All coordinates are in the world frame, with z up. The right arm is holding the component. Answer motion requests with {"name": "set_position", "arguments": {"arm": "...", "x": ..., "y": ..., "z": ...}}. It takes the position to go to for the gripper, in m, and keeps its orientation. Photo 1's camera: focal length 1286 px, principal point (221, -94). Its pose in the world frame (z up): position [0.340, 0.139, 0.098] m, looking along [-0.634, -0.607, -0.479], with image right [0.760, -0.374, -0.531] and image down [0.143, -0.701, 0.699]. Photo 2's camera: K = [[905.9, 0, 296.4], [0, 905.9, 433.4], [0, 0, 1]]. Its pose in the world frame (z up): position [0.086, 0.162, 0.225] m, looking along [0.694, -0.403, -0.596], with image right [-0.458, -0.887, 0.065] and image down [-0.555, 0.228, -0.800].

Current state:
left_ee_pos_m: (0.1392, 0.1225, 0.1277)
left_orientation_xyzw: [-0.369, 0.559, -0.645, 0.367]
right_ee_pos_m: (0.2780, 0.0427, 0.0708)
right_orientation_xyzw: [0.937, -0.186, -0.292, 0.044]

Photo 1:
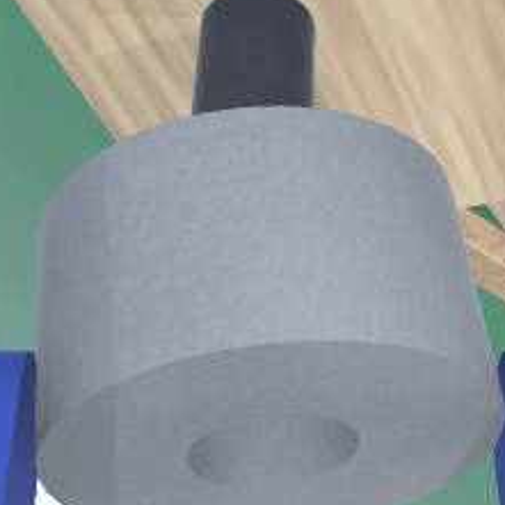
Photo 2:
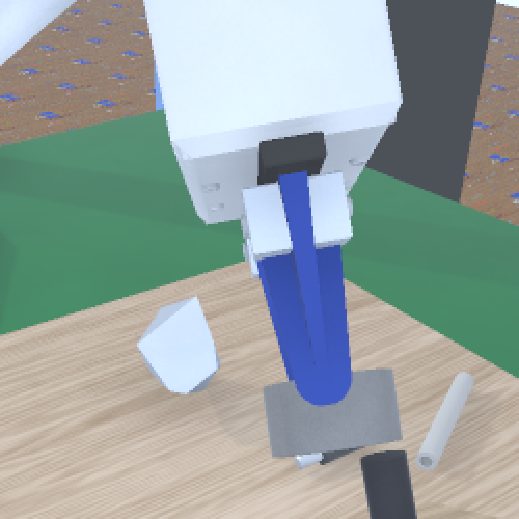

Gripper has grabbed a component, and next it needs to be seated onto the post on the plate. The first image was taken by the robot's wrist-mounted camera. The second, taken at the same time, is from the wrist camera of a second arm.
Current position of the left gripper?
(0.1392, 0.1225, 0.1277)

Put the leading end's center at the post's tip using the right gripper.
{"name": "set_position", "arguments": {"arm": "right", "x": 0.2710, "y": 0.0305, "z": 0.0696}}
